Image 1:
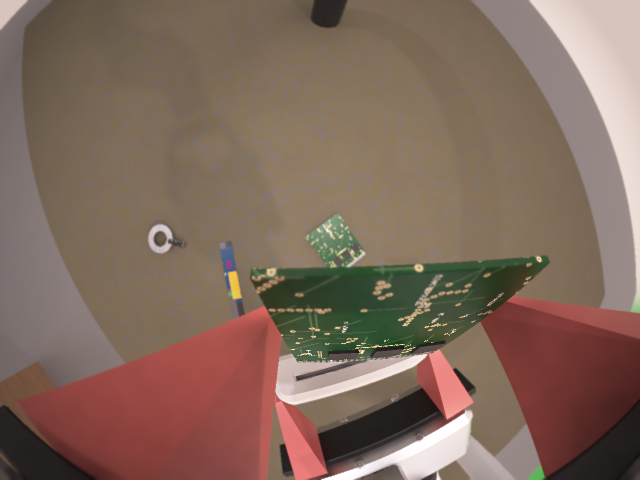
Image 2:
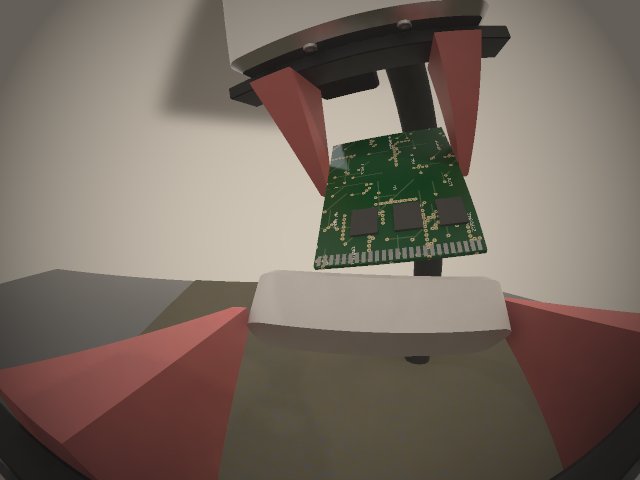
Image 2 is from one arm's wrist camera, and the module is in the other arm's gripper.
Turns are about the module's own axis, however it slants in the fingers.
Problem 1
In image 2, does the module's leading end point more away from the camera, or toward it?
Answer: toward
